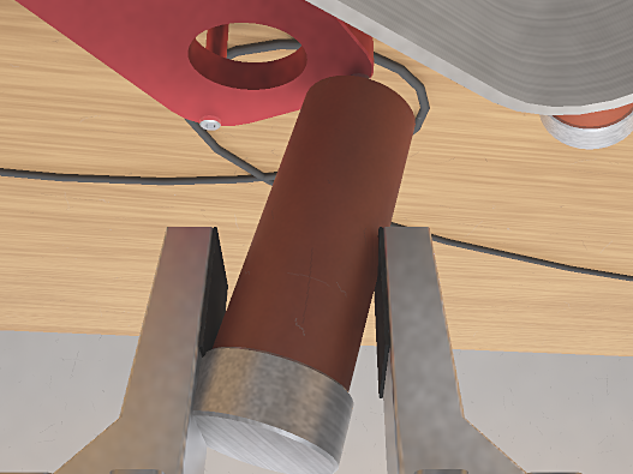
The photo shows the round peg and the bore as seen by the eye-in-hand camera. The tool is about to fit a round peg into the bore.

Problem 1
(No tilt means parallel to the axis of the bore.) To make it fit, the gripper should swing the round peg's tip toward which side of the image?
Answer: Left

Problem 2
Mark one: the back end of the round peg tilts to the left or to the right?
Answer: left

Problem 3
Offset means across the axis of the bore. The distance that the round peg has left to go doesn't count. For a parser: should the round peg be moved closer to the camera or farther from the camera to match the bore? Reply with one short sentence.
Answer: It should be moved closer to the camera.

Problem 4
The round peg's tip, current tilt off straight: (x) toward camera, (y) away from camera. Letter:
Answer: y

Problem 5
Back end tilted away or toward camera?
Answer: toward

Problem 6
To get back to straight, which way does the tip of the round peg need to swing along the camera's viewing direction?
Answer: Toward the camera

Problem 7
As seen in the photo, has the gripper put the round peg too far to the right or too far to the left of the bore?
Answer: It has put it too far to the right.
